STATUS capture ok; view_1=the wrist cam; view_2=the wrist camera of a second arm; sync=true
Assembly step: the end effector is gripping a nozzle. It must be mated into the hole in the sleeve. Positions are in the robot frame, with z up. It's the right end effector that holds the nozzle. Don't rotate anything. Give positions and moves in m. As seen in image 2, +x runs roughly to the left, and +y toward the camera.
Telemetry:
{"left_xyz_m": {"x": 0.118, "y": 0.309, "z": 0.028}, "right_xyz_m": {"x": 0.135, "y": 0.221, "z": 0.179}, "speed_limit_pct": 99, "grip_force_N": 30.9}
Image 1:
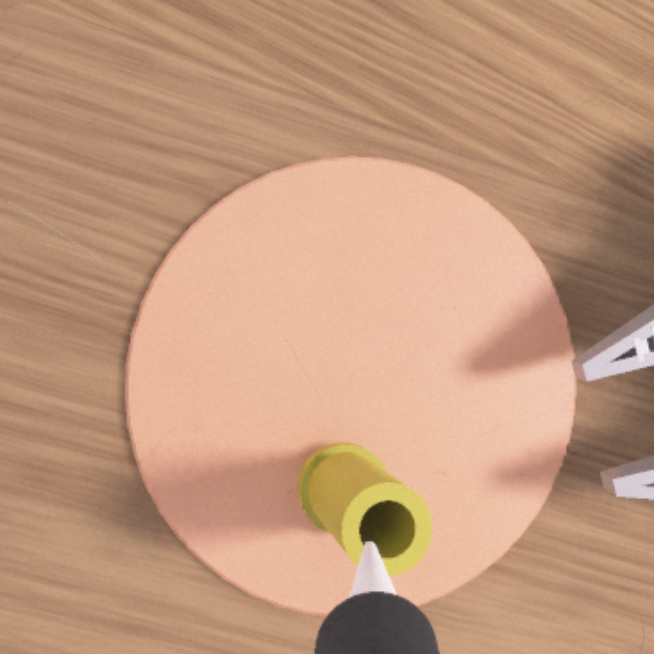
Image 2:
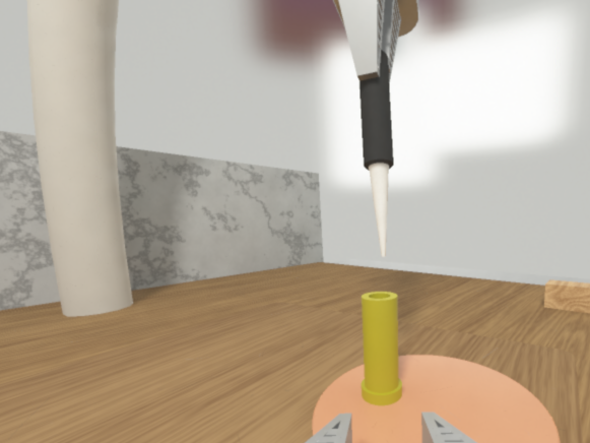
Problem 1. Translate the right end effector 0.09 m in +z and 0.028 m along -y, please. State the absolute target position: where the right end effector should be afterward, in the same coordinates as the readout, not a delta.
{"x": 0.135, "y": 0.193, "z": 0.269}
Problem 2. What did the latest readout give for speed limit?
99%
